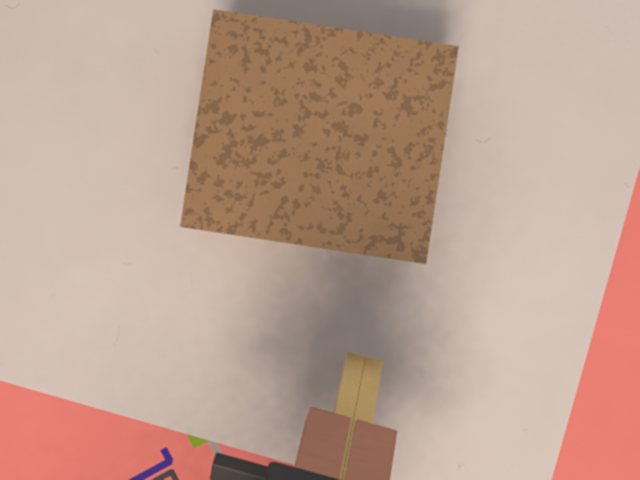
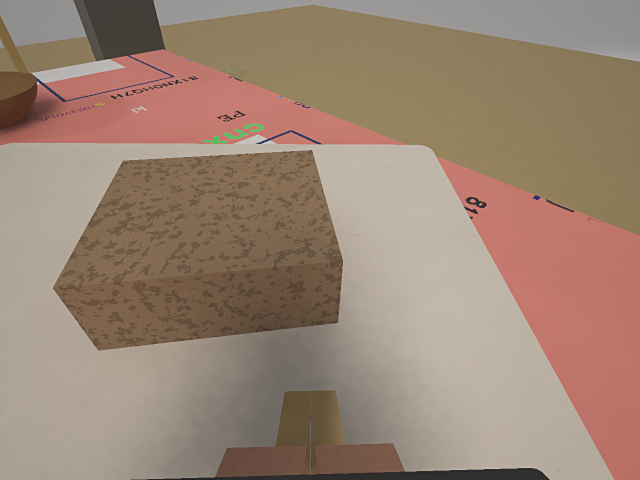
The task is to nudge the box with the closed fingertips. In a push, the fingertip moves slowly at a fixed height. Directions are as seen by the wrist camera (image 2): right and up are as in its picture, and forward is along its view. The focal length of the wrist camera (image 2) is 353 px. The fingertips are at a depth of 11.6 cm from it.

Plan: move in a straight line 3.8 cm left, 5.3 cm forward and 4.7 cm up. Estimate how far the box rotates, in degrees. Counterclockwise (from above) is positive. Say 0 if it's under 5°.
0
